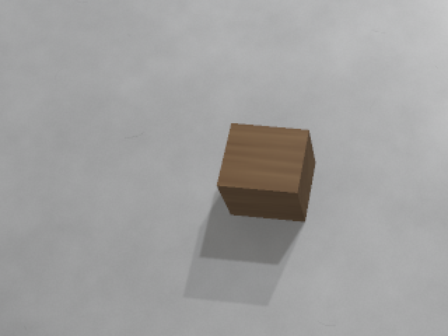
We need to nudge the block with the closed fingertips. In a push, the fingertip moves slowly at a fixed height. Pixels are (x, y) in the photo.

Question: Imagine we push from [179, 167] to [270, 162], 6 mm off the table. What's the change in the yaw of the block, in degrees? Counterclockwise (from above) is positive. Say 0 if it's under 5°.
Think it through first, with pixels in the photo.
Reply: In the photo, it goes mostly right.
The center of mass is at [268, 173]. Projected to the push's height, it's at [271, 182].
The push's line passes above the center of mass.
Pushing right, above the center of mass, turns it clockwise.
Answer: -23
